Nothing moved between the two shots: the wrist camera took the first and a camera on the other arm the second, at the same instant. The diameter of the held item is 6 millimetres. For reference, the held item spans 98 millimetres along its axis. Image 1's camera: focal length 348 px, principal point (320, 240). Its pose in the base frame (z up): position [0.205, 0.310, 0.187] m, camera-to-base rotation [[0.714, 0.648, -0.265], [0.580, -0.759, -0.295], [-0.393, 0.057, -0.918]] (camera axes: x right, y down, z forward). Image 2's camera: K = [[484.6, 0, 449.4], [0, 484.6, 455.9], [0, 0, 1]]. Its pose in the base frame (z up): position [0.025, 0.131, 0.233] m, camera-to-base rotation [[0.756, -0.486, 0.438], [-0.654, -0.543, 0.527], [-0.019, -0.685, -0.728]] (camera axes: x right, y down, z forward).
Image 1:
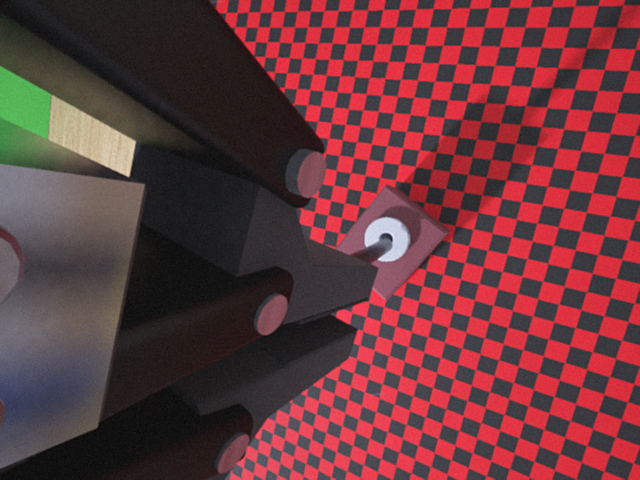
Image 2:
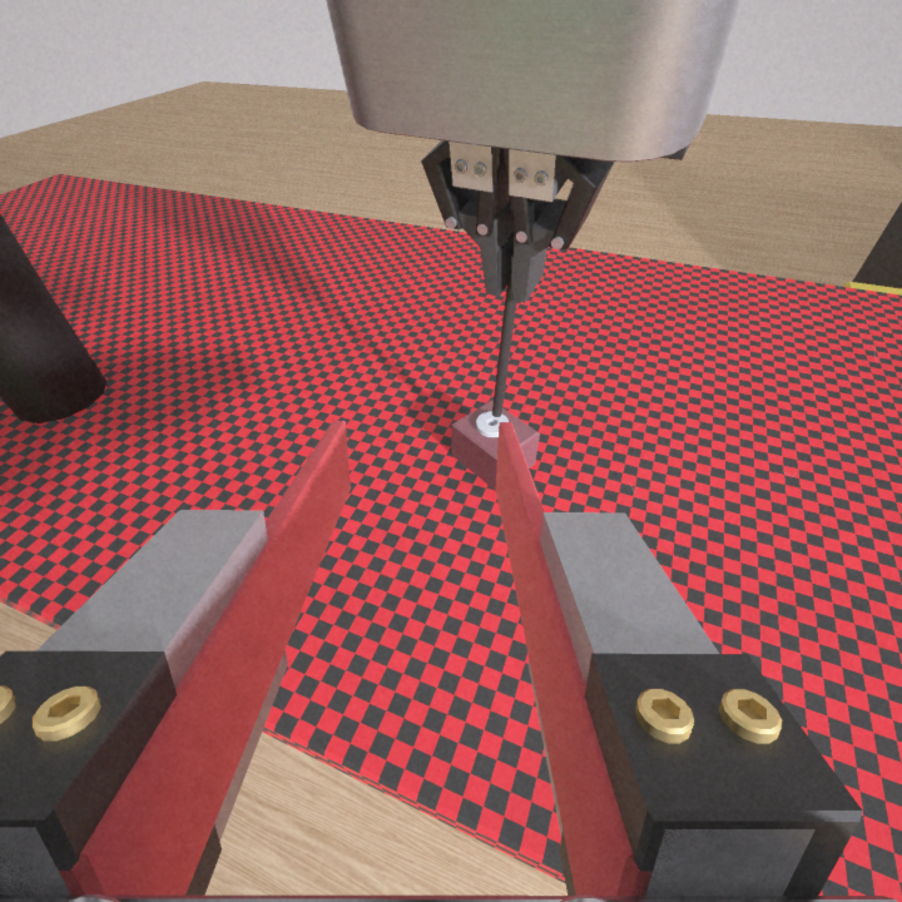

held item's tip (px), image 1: (385, 245)
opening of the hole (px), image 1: (386, 239)
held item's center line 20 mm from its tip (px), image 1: (375, 251)
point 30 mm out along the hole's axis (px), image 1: (368, 243)
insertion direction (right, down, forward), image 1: [0.39, -0.06, 0.92]
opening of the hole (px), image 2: (492, 421)
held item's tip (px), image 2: (496, 414)
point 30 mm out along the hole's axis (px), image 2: (494, 382)
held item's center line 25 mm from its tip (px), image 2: (501, 380)
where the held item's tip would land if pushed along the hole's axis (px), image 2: (496, 421)
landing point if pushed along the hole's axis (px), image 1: (388, 244)

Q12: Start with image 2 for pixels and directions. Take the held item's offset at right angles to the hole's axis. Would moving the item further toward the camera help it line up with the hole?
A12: Yes

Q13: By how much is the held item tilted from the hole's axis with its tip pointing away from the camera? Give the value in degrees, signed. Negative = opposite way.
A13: -1

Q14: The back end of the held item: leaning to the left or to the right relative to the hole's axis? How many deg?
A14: 2° right
